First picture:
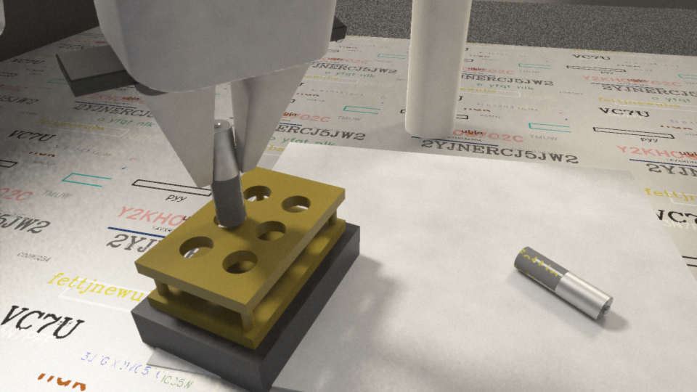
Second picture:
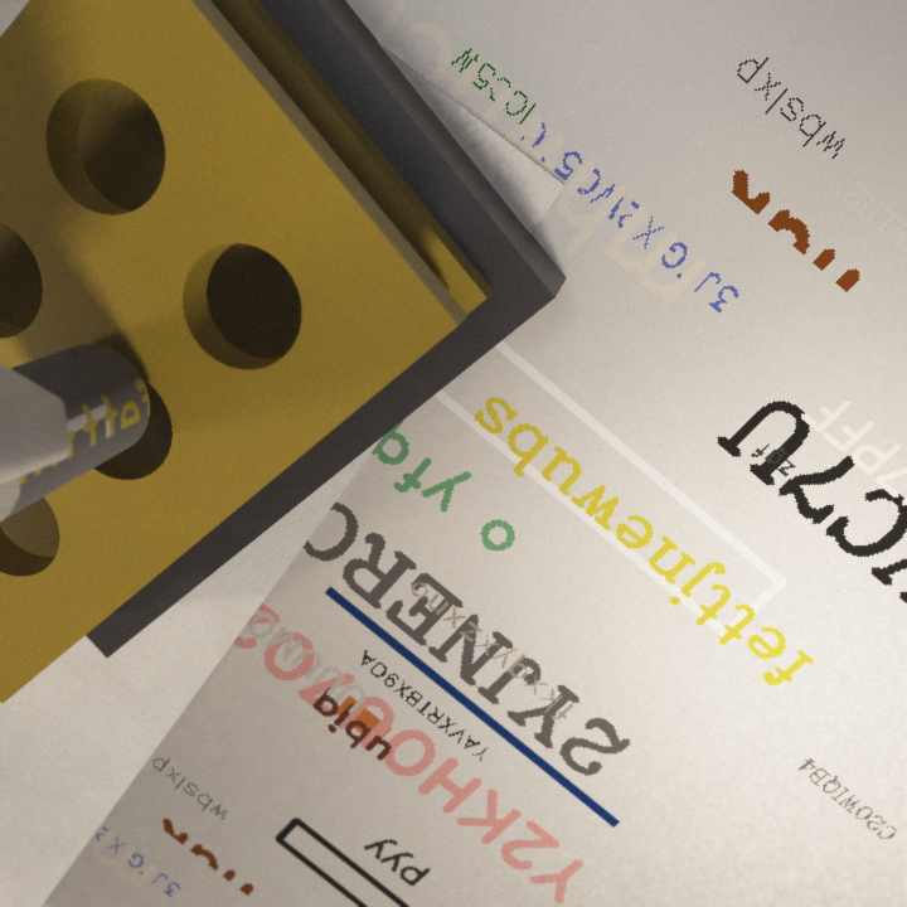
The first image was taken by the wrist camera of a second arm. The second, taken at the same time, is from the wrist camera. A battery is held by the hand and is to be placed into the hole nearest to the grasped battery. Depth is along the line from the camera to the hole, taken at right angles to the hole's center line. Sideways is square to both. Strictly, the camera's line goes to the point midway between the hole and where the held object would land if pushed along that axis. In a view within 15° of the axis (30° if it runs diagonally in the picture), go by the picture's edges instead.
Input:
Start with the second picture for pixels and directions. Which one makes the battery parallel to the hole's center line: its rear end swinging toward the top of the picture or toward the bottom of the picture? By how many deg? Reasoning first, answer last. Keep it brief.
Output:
Tip at x=99, y=398
10 mm back along its center line: x=52, y=420
If it were straight, that would be at x=52, y=420
The difference has a component of 0.0 px toward the bottom of the picture
At about 8.77 px/mm, that's 0.0 / 8.77 = 0.0 mm
Its rear end leans asin(0.0 / 10) = 0° that way
Final answer: 0 degrees
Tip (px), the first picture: x=232, y=218
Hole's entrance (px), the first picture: x=229, y=217
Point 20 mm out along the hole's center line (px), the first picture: x=222, y=184
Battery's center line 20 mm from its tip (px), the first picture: x=225, y=184
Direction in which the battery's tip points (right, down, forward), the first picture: [0.01, 0.83, 0.56]
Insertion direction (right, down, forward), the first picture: [0.01, 0.83, 0.56]
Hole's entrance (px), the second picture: x=117, y=424
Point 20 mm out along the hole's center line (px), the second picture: x=21, y=474
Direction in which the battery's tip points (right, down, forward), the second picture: [0.19, -0.31, 0.93]
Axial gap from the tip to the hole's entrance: 1.8 mm
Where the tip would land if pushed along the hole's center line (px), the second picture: x=107, y=395
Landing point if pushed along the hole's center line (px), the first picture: x=232, y=221
